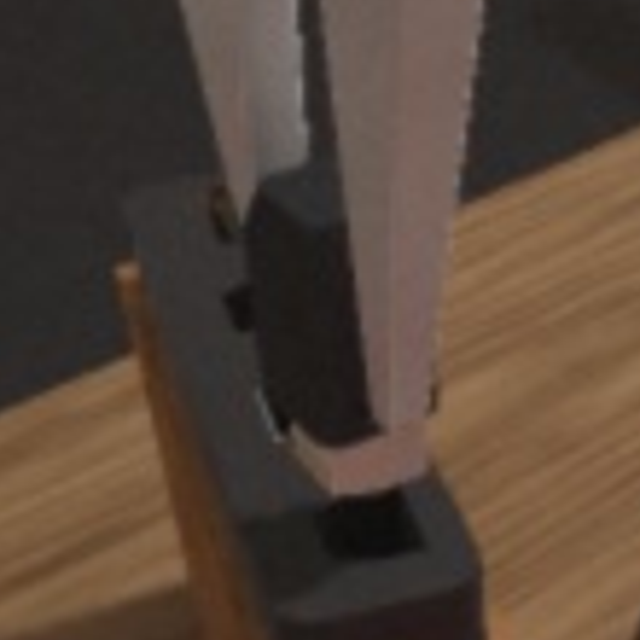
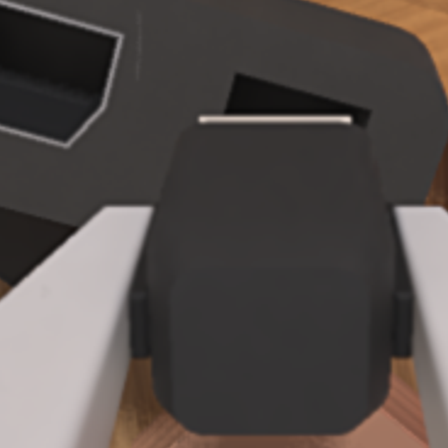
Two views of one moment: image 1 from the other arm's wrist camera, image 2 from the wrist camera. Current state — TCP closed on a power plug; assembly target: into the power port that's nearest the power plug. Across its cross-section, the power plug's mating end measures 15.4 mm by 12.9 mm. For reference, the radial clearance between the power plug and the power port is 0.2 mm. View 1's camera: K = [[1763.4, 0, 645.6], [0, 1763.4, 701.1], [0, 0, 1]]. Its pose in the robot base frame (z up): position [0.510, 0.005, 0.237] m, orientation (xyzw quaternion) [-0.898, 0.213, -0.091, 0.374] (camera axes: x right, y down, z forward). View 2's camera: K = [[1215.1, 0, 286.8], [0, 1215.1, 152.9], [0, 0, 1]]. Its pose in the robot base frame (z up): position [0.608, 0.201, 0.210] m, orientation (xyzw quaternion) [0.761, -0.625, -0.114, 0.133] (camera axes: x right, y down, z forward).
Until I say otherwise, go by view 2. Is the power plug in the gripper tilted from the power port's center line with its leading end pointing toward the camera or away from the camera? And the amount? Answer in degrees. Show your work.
If it were straight, the power plug would be seen about 21° from end-on
It's seen about 19° from end-on
Its tail end leans 21 - 19 = 2° toward the camera, so its leading end points away from the camera
Final answer: 2° away
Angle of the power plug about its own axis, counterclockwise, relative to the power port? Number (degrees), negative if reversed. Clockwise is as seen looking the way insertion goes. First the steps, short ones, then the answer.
Across its leading end, its midline runs from [201, 175] to [348, 175]
Matched to the power port, that would run from [204, 155] to [345, 194]
So it's rolled about 16° counterclockwise
Final answer: +16
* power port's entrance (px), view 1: [367, 525]
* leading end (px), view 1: [356, 461]
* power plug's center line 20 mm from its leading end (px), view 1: [344, 333]
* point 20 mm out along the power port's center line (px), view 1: [351, 406]
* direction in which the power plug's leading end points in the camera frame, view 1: [-0.04, 0.72, 0.69]
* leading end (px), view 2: [275, 175]
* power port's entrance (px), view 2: [287, 145]
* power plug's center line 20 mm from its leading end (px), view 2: [273, 249]
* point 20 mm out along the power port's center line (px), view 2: [285, 214]
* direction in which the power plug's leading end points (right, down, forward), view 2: [0.00, -0.31, 0.95]
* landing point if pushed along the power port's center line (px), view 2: [276, 142]
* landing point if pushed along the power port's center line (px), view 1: [365, 520]
